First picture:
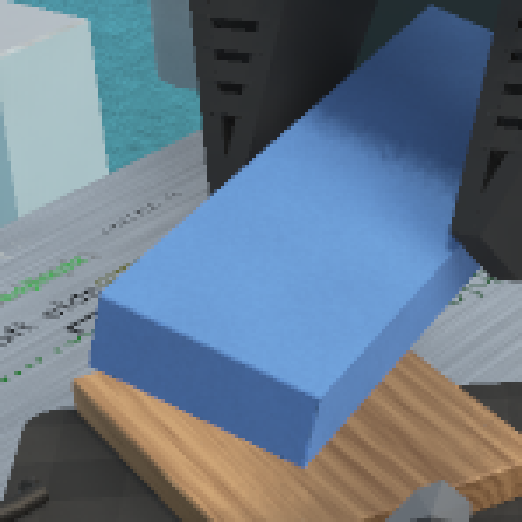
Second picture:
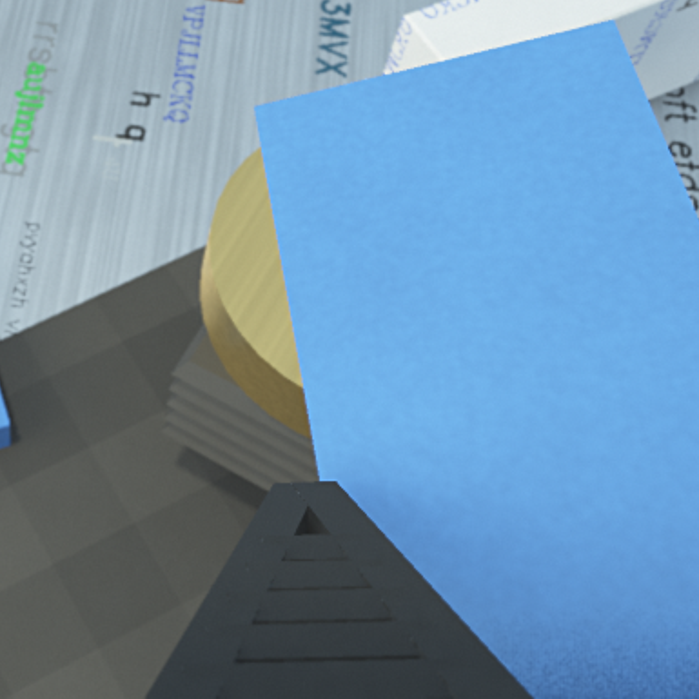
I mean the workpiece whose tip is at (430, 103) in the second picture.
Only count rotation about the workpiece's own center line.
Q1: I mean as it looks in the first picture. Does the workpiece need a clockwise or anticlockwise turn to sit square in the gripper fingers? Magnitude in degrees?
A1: 18 degrees anticlockwise
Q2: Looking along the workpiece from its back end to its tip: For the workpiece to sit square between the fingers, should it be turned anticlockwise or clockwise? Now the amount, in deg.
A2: 18 degrees clockwise
